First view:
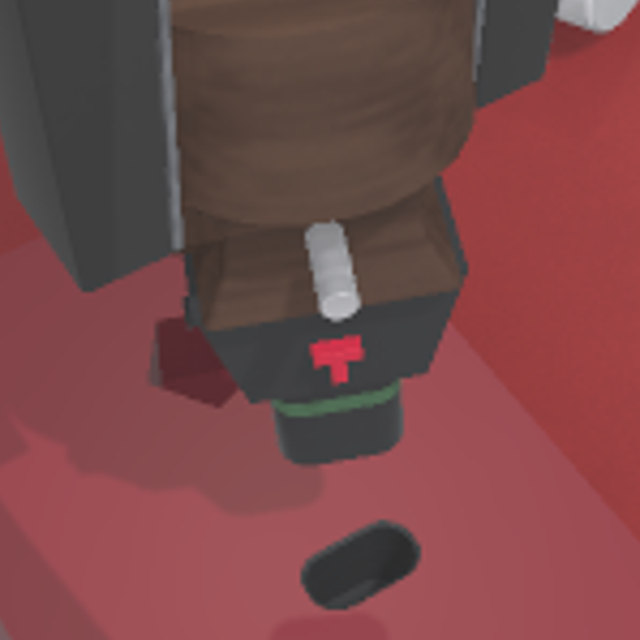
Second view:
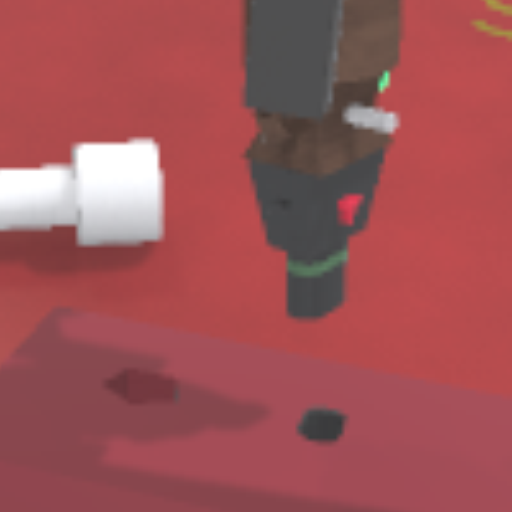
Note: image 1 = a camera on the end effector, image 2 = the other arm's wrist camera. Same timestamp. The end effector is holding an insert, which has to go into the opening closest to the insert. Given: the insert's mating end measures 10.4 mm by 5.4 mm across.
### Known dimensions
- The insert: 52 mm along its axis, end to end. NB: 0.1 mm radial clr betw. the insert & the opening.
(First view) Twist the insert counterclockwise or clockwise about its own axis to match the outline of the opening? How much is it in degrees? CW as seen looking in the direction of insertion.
24° counterclockwise
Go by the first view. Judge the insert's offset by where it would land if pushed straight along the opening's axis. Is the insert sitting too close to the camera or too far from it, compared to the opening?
Too far
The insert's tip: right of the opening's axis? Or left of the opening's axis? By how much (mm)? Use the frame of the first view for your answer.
3 mm left
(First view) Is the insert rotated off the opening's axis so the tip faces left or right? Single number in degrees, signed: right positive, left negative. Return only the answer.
6
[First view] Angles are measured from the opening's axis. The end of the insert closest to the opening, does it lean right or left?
It leans right.
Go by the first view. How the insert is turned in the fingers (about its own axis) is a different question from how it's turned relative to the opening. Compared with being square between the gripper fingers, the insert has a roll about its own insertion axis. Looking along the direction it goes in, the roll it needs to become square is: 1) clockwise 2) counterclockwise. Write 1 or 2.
2
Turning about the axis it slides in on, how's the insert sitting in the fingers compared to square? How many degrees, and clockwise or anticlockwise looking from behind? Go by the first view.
24 degrees clockwise
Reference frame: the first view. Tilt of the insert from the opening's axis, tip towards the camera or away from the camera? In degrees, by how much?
3° towards
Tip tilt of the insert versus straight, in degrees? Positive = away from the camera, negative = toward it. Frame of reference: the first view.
-3°
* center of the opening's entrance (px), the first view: (361, 564)
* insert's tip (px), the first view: (340, 435)
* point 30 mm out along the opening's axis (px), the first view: (380, 377)
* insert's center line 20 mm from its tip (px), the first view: (323, 275)
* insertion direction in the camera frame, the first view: [-0.02, 0.70, 0.71]
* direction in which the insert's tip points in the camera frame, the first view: [0.08, 0.74, 0.67]
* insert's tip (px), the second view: (316, 307)
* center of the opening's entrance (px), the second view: (322, 424)
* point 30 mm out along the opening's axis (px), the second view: (350, 233)
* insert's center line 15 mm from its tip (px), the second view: (318, 209)
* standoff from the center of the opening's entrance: 18 mm
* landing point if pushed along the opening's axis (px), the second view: (299, 422)
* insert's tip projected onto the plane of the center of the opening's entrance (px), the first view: (332, 543)
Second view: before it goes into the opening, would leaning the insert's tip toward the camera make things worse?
no
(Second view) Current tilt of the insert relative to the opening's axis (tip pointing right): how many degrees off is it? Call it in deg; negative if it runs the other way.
6
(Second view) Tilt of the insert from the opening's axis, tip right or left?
right
